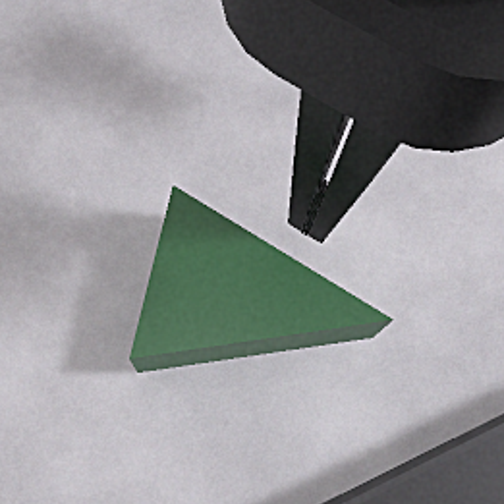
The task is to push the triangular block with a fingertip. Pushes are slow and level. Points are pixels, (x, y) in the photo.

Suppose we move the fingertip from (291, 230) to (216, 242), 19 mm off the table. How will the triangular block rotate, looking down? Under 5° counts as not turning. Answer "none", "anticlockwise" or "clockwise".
anticlockwise
